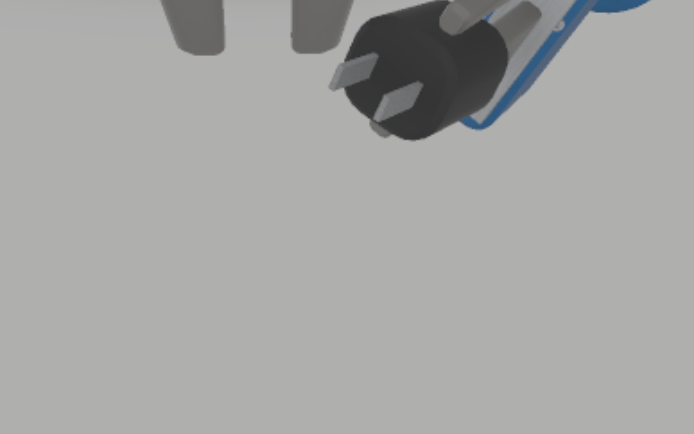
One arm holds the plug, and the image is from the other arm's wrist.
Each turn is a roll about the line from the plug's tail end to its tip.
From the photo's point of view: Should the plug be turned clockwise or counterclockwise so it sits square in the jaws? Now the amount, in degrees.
Clockwise, 9 deg
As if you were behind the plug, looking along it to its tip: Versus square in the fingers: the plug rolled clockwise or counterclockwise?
Clockwise
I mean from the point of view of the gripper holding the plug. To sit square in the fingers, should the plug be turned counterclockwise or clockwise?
Counterclockwise
